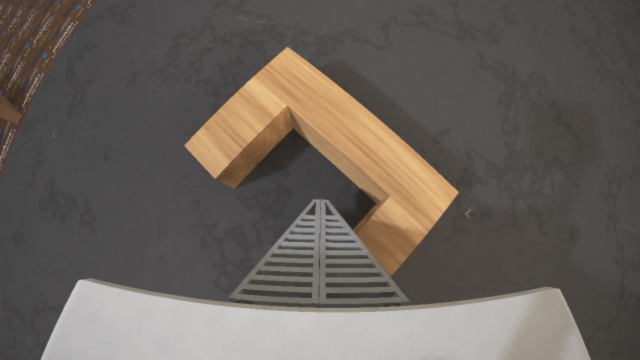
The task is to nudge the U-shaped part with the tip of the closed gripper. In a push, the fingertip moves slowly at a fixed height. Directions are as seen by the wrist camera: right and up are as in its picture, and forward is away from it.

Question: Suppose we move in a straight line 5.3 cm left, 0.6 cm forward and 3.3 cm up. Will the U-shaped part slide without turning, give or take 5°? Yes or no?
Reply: No
